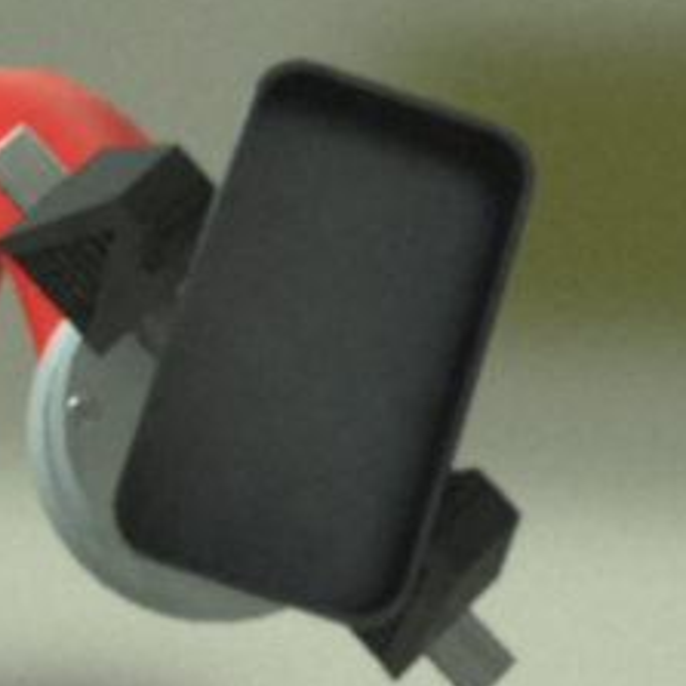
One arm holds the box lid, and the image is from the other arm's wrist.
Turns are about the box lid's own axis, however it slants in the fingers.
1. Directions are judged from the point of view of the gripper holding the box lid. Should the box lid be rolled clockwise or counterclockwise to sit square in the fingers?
counterclockwise

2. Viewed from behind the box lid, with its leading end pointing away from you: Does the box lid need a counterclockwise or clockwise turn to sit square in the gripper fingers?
counterclockwise

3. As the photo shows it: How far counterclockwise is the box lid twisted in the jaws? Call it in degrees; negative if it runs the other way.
29

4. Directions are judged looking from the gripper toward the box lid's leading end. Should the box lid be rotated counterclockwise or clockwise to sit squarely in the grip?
counterclockwise

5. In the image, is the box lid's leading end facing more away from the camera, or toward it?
toward
